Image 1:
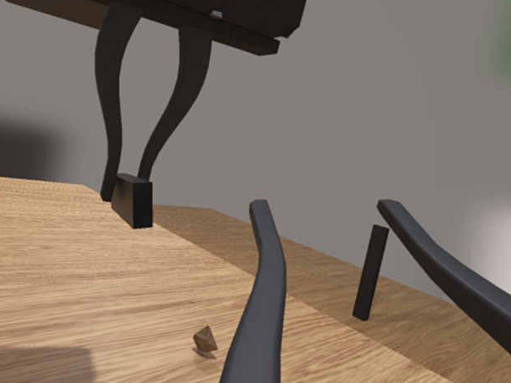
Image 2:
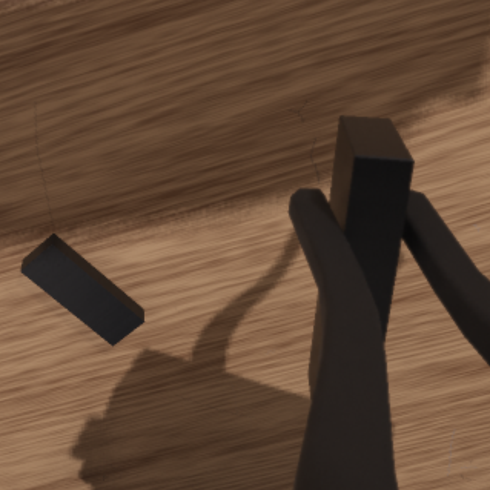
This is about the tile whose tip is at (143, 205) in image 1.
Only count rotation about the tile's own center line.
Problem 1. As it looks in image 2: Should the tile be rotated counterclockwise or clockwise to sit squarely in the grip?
Counterclockwise

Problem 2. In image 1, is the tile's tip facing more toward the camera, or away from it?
Toward
